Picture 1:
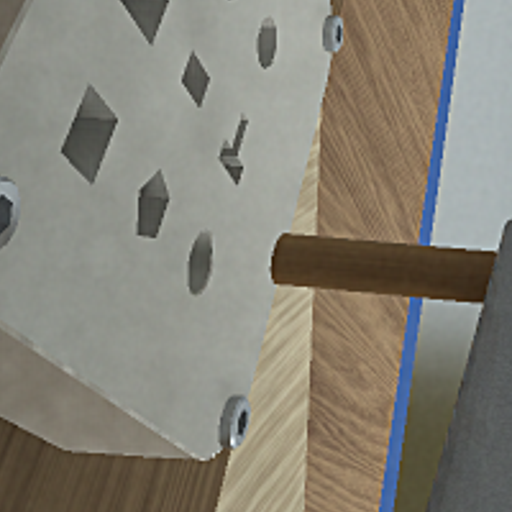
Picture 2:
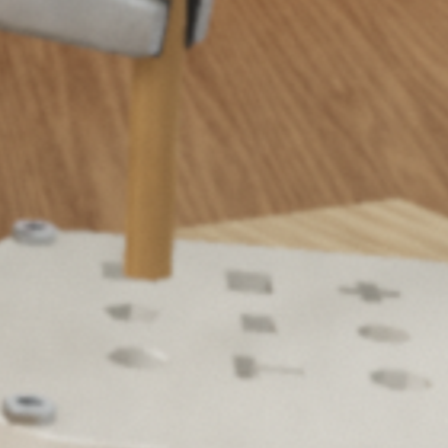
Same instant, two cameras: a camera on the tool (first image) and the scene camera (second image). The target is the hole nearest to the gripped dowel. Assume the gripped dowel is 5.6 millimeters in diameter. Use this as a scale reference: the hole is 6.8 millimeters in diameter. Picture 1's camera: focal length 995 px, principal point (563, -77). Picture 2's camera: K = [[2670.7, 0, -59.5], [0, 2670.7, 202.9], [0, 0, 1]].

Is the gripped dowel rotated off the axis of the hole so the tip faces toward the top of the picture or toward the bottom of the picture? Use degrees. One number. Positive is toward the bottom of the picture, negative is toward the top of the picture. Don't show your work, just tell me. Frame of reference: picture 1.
-2
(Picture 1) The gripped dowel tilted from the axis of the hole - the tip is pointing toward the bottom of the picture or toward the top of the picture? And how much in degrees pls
Up, 2°
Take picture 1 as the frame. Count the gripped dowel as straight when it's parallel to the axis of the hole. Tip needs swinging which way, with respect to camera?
Toward the camera.
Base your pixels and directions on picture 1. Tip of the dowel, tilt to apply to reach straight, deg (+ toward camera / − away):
3°
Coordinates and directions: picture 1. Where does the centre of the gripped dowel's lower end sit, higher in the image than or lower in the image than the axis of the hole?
Higher
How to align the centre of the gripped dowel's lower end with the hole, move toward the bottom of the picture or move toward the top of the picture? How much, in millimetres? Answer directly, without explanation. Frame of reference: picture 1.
Down, 1 mm
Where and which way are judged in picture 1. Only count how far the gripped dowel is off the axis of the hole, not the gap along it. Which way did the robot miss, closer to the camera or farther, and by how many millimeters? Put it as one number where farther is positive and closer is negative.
-1 mm
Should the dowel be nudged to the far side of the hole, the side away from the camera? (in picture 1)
Yes
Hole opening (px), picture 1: (201, 262)
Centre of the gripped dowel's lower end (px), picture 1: (280, 258)
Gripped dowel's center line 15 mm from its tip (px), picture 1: (407, 270)
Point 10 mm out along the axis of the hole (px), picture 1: (285, 266)
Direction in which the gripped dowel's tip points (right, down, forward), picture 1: [-0.99, -0.04, 0.13]
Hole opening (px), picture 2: (136, 357)
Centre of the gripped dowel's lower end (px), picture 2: (147, 274)
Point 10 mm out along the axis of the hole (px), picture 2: (144, 274)
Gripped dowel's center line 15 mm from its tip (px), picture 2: (153, 145)
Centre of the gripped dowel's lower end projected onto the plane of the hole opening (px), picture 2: (139, 354)
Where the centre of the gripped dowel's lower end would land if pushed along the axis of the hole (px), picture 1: (198, 254)
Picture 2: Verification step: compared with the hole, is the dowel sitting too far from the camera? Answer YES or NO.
YES
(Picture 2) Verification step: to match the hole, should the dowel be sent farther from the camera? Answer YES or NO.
NO
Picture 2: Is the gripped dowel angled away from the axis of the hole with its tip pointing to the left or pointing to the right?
Right
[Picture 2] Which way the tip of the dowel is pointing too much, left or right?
It points too much to the right.
